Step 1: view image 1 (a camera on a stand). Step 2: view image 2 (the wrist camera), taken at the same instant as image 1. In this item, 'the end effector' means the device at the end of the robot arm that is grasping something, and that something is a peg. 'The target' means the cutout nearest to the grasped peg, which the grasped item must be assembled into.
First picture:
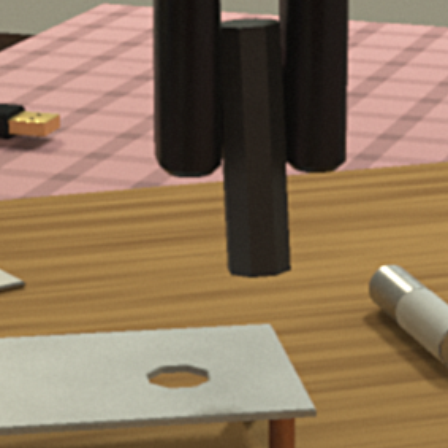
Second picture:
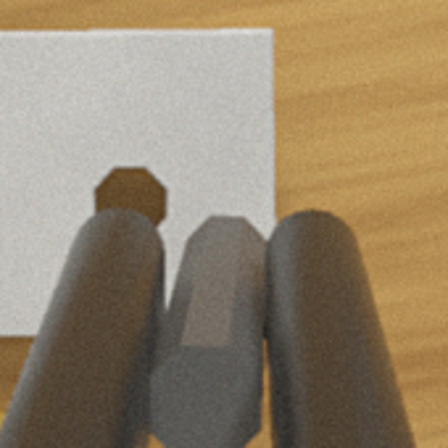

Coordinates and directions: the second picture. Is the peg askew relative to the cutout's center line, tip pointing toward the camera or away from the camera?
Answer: Away

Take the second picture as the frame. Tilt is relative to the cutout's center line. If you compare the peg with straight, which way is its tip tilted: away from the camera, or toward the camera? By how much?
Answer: Away from the camera, 4 degrees

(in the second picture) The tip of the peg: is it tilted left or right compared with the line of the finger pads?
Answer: Right

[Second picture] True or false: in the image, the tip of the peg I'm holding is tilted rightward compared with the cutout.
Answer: True

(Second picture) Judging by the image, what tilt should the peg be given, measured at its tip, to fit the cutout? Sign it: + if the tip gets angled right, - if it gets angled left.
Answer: -3°
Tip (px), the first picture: [259, 269]
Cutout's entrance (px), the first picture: [178, 376]
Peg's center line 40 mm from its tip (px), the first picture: [249, 60]
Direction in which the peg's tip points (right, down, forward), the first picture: [0.05, 0.97, 0.25]
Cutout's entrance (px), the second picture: [129, 204]
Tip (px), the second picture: [227, 257]
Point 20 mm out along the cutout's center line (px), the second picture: [116, 252]
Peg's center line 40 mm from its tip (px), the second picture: [208, 375]
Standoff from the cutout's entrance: 20.8 mm
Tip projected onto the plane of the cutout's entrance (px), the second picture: [228, 206]
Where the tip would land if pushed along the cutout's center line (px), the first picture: [258, 372]

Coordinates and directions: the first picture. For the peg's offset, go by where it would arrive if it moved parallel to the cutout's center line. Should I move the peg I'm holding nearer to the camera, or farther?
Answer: I should move it nearer.
